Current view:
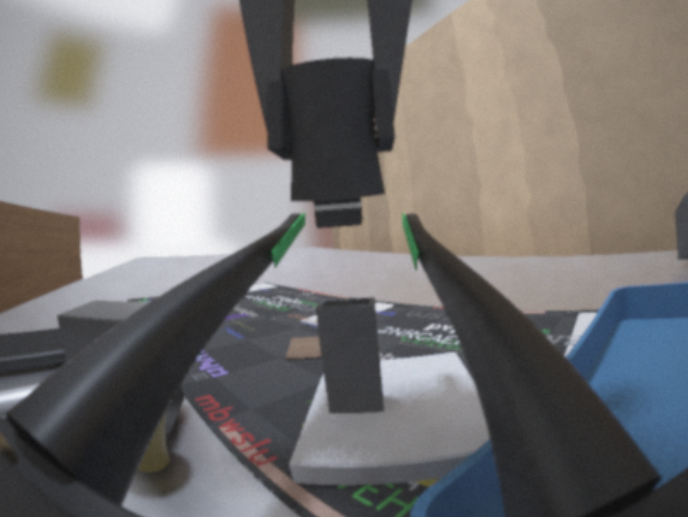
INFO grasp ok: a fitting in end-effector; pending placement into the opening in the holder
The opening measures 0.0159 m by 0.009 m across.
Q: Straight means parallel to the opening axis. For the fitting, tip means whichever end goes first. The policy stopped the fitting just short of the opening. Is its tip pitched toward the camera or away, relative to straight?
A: Its tip is pitched away from the camera.
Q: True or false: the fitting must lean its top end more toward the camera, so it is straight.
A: False
